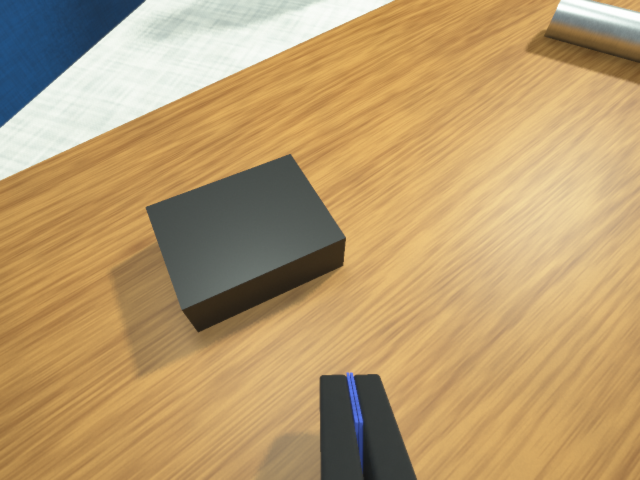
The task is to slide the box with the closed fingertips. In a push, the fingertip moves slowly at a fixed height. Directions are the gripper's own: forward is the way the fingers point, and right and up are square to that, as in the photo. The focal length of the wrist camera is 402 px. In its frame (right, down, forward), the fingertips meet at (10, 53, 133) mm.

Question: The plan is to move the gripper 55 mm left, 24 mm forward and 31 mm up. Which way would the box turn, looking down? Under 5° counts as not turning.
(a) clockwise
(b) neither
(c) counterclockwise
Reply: a

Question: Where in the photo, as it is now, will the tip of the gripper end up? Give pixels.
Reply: (200, 293)

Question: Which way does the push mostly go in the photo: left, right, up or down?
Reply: left

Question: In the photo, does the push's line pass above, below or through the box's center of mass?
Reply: Below it

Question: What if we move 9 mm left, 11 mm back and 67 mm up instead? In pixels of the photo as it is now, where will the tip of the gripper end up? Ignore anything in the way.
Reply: (321, 193)

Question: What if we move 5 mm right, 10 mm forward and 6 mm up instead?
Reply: (362, 366)

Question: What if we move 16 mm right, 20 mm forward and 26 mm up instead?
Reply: (387, 306)
